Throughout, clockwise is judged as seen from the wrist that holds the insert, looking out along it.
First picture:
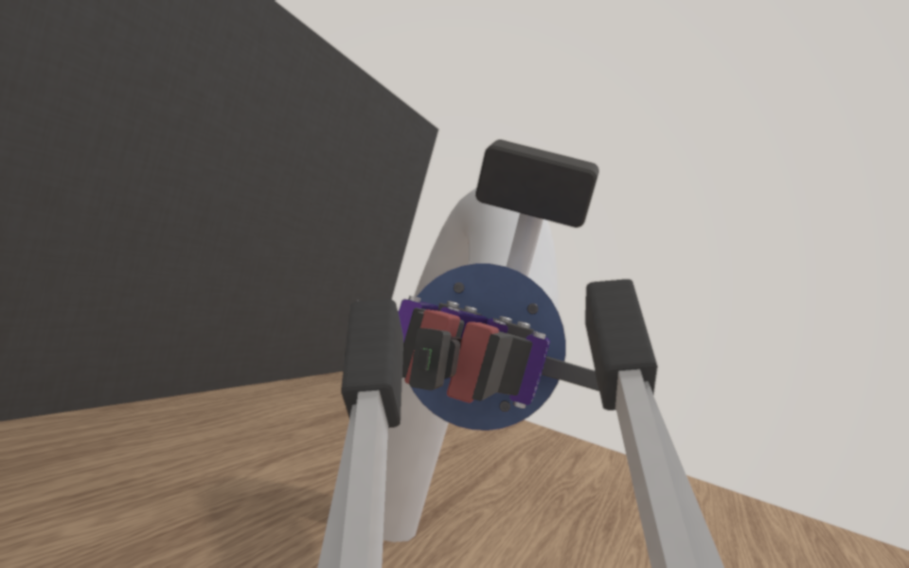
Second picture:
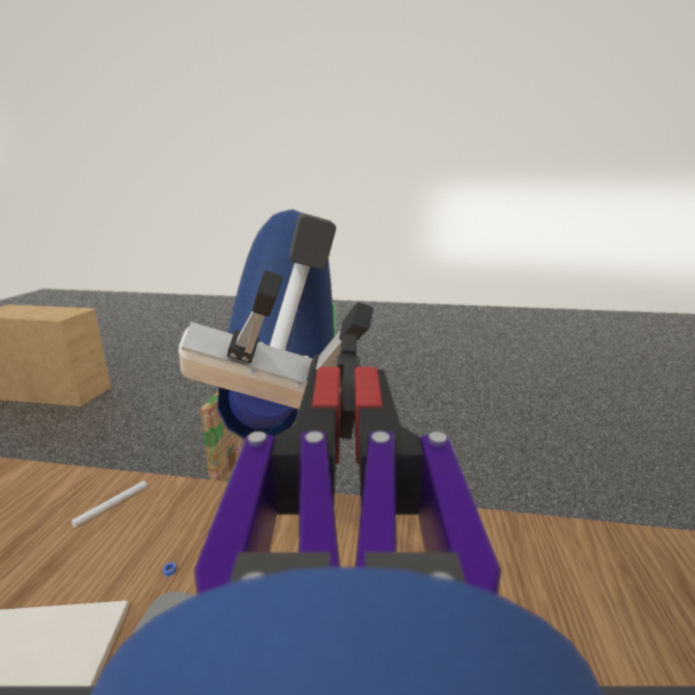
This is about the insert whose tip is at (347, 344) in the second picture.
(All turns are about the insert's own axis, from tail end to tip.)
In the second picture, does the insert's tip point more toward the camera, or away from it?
away
